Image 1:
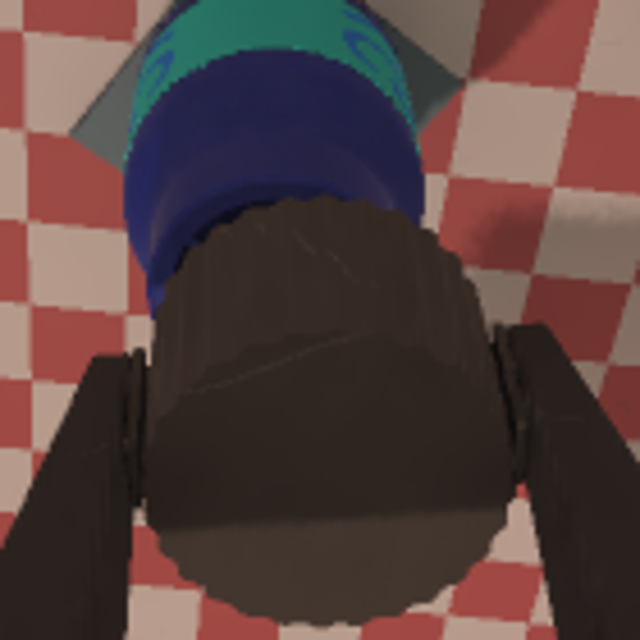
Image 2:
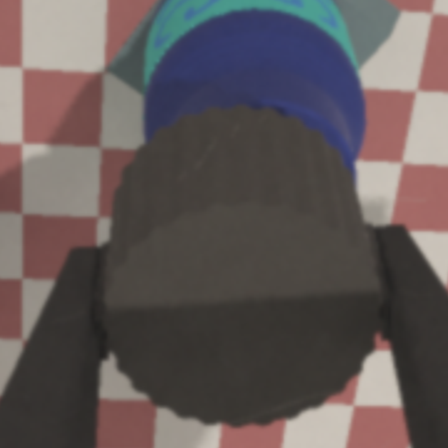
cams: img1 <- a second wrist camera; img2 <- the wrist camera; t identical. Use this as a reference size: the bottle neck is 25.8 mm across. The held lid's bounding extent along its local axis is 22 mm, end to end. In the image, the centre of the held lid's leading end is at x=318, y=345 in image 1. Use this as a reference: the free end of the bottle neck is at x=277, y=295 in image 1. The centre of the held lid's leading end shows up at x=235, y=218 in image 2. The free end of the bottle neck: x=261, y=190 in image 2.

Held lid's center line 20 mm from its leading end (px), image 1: x=327, y=472
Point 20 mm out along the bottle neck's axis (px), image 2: x=270, y=274
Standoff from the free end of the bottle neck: 8.1 mm
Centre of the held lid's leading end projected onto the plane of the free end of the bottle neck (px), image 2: x=233, y=186
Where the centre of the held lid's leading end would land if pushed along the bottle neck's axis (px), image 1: x=315, y=301
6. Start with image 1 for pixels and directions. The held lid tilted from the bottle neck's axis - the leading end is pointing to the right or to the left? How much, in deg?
0°
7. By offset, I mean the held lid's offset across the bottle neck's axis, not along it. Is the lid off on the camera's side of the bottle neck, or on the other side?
the other side
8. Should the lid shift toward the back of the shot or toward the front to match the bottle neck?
Toward the front
